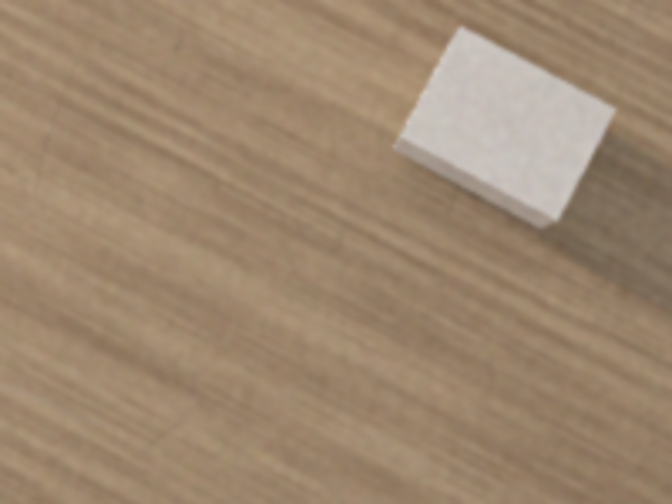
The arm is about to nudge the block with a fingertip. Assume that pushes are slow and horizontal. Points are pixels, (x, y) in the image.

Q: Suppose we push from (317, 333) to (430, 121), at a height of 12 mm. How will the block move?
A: It slides, and turns clockwise by about 30° (seen from above).
